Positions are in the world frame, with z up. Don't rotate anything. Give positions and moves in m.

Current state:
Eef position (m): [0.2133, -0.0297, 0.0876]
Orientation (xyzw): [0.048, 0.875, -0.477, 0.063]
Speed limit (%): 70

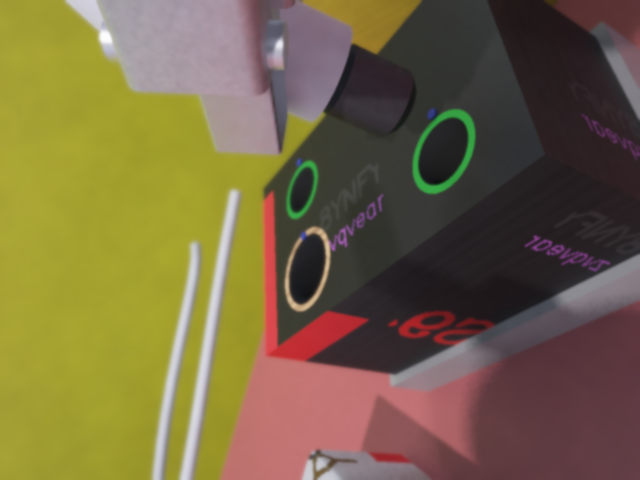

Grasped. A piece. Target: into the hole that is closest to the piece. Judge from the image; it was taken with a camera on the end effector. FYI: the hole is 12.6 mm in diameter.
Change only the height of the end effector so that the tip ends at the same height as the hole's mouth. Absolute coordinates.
[0.2133, -0.0297, 0.0776]
